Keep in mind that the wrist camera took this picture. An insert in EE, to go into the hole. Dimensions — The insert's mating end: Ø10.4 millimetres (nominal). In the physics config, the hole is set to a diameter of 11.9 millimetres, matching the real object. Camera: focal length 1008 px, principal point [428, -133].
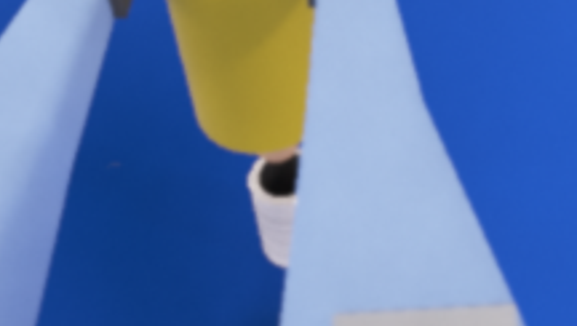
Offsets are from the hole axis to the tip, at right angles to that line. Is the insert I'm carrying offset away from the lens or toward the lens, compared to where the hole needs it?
It's offset away from the lens.

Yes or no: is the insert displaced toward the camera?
No
